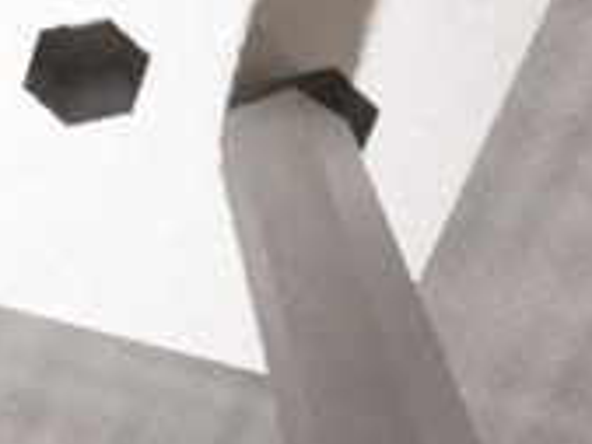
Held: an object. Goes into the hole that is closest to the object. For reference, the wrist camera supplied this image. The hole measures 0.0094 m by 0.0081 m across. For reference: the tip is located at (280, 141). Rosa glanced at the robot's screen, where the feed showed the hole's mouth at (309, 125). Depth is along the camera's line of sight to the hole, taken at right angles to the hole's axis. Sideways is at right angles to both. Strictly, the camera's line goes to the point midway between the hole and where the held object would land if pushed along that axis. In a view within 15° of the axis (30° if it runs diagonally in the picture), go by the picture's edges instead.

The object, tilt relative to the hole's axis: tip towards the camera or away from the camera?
towards

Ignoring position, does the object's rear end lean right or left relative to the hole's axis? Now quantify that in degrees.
left, 1.7 degrees

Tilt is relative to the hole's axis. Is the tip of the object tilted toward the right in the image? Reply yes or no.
yes
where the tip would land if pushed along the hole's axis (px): (277, 132)

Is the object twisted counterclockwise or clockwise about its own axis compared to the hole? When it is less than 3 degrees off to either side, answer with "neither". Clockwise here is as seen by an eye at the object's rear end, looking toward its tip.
counterclockwise

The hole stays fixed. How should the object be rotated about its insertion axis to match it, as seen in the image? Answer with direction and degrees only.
clockwise 9.9 degrees
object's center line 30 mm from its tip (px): (369, 415)
